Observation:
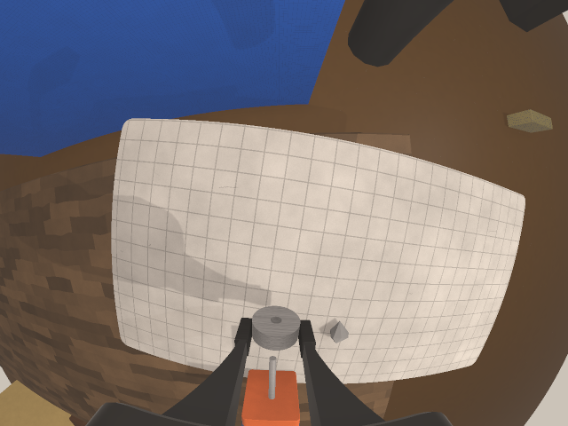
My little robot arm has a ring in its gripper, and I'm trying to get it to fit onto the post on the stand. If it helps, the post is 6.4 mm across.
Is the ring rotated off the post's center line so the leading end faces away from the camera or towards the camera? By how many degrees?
9° away

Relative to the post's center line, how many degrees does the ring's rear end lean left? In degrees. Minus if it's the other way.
-2

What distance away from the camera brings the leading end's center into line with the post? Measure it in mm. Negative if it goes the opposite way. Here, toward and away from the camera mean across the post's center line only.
2

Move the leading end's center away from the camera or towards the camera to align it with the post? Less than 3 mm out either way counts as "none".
none

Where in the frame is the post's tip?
(272, 358)

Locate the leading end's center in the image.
(275, 334)

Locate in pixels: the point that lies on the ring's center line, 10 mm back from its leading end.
(275, 325)

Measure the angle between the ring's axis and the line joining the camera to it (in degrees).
46

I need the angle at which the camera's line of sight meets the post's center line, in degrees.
50

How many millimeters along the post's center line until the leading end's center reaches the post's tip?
29 mm

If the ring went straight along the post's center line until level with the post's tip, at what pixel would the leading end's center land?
(274, 359)

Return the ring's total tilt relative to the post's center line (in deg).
9
